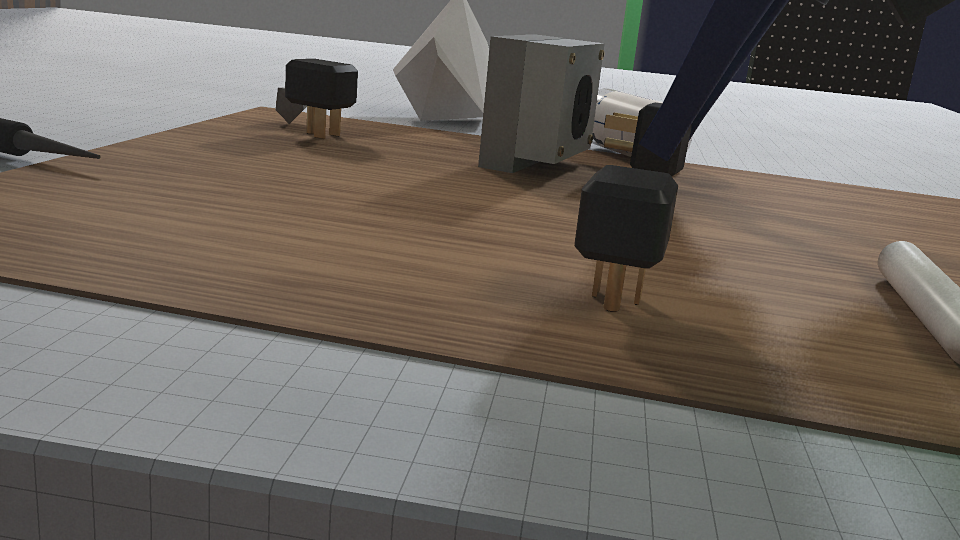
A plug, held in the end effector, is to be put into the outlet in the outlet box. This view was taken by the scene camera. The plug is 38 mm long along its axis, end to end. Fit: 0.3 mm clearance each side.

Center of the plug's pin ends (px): (607,130)
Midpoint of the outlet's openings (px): (582,107)
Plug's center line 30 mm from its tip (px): (667,141)
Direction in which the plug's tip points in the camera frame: [-0.91, -0.23, 0.36]
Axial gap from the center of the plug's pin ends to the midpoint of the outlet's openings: 15.4 mm
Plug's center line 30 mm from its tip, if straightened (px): (667,139)
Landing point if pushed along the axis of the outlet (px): (577,125)
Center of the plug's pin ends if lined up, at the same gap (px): (611,111)

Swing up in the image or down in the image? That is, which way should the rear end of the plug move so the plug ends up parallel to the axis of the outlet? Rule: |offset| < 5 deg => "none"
none

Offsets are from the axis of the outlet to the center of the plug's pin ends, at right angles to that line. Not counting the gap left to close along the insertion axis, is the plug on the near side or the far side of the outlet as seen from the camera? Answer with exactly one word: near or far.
near

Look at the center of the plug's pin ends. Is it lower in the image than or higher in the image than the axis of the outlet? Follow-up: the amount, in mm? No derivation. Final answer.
Lower, 9.1 mm

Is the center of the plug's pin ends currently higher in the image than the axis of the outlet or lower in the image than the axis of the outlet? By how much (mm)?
Lower, 9.1 mm
